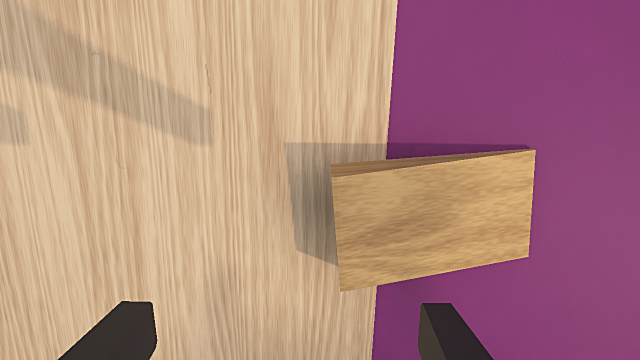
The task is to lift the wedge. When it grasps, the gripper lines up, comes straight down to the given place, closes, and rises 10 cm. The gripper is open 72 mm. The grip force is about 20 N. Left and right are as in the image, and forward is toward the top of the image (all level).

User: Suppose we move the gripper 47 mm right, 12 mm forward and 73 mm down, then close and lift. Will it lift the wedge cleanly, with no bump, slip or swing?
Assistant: No.

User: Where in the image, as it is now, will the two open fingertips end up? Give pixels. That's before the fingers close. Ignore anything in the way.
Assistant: (326, 195) and (492, 196)
